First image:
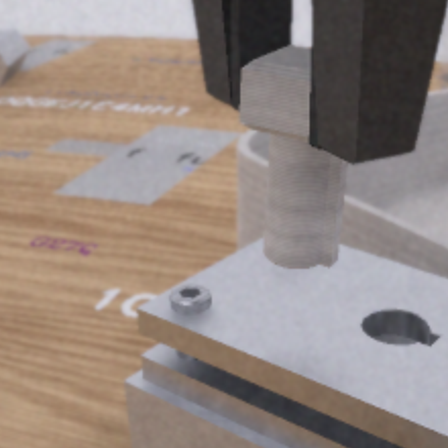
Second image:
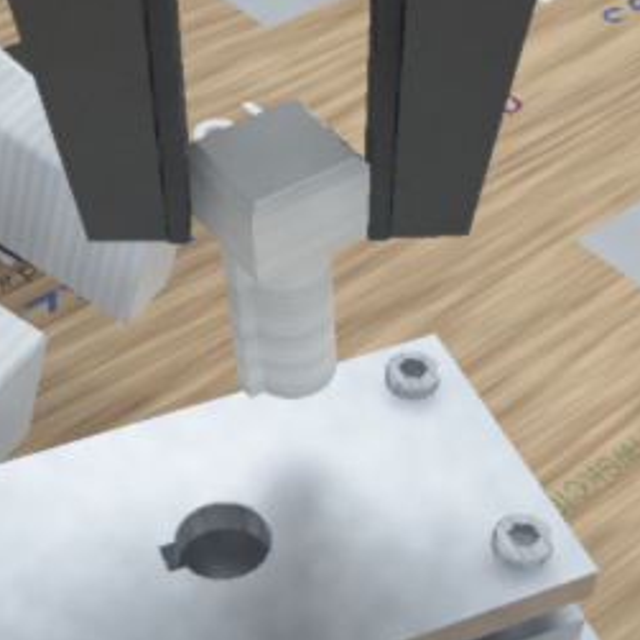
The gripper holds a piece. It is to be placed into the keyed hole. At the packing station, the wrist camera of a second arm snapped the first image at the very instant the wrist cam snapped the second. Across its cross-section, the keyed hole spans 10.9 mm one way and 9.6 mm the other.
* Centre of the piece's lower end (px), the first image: [295, 255]
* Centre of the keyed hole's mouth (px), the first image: [396, 326]
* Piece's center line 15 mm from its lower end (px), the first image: [303, 147]
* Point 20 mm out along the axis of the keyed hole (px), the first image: [408, 190]
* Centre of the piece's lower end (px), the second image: [293, 370]
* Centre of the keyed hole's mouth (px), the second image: [223, 539]
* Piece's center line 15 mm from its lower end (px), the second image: [283, 252]
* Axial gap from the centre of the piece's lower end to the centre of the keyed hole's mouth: 1.08 cm
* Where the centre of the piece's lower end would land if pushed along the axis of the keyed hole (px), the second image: [293, 444]
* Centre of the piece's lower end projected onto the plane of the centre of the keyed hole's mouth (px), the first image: [293, 326]

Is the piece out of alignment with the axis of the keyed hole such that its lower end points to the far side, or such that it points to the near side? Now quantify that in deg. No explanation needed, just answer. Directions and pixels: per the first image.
1.8° to the far side

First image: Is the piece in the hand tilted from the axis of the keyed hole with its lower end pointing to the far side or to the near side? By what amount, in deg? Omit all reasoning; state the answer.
1.8° to the far side

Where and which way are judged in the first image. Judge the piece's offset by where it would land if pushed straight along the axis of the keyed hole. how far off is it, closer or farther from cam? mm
closer, 1.9 mm

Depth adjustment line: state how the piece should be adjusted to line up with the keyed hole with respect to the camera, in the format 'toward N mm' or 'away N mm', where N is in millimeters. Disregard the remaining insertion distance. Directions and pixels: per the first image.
away 1.9 mm

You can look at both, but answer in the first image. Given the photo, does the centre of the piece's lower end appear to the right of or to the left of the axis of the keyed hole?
Left

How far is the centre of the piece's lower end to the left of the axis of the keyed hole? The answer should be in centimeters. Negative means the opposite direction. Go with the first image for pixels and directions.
1.41

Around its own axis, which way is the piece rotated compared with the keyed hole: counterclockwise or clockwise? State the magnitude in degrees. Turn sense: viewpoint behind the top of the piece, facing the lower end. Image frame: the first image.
9.7° counterclockwise

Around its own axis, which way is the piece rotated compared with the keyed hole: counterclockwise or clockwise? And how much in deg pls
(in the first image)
9.7° counterclockwise

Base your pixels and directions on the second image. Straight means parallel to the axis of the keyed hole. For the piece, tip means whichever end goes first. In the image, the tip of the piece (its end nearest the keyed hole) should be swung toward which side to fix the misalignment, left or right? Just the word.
left

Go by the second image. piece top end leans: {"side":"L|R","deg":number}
{"side":"L","deg":3.3}
